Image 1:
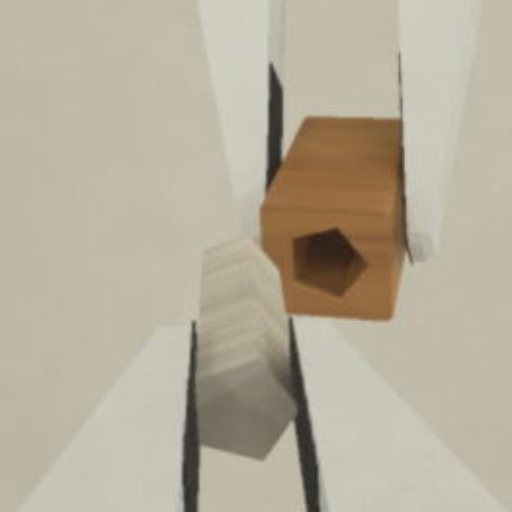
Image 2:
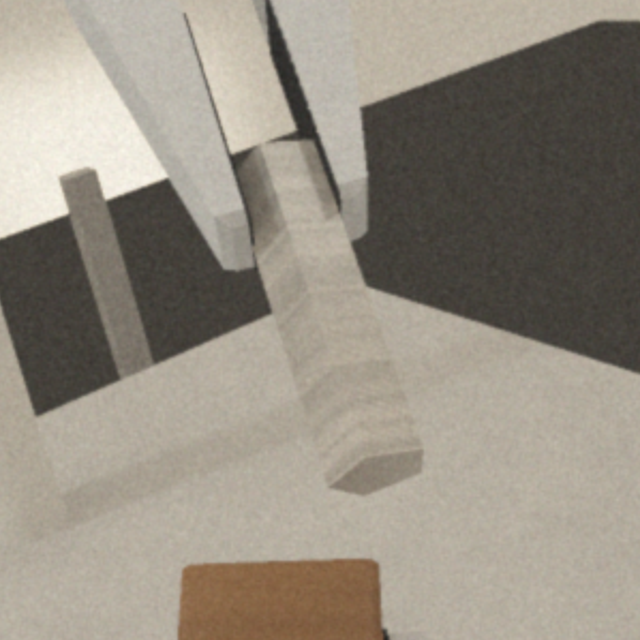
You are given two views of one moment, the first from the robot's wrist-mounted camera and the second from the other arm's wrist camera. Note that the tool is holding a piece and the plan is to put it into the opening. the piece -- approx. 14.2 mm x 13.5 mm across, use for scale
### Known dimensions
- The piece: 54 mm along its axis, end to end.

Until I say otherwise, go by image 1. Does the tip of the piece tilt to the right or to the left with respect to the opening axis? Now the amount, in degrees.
Left, 10°

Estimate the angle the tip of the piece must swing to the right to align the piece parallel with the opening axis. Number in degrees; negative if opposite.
10

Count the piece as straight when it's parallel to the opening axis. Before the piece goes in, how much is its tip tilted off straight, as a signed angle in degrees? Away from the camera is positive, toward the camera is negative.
+15°

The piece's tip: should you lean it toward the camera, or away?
toward
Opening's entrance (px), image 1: (326, 263)
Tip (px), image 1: (237, 272)
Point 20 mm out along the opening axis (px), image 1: (307, 319)
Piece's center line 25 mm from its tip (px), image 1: (239, 325)
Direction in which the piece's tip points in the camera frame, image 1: [0.01, -0.14, 0.99]
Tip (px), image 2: (380, 473)
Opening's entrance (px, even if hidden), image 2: (286, 602)
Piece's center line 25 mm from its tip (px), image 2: (328, 320)
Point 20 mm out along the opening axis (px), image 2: (287, 474)
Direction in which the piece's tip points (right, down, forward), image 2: [0.28, 0.86, -0.43]
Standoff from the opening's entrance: 16 mm
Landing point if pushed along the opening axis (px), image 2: (385, 577)
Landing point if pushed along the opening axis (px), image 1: (256, 231)
